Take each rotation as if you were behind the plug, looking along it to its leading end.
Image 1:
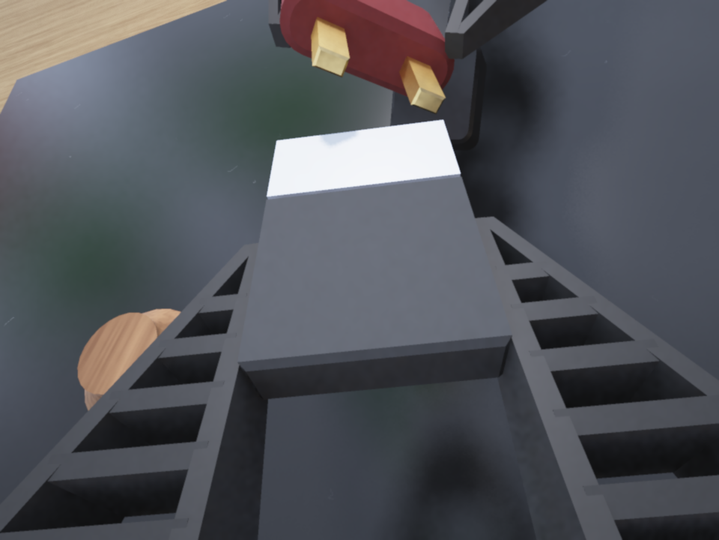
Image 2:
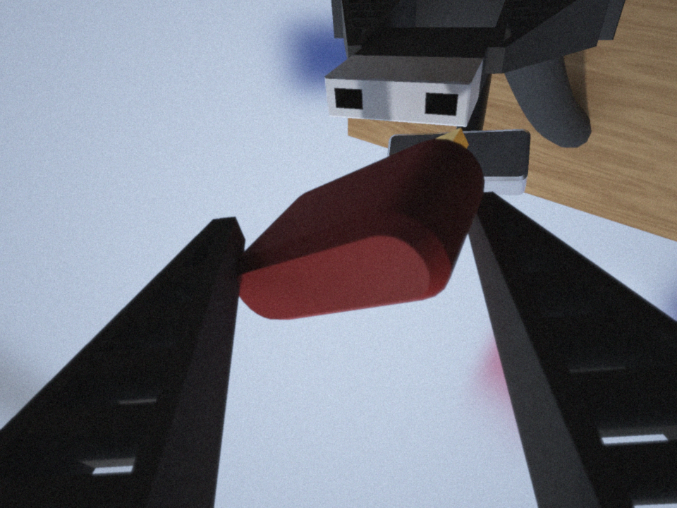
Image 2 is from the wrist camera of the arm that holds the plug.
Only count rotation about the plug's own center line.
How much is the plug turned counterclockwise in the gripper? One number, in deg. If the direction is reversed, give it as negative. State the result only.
+28
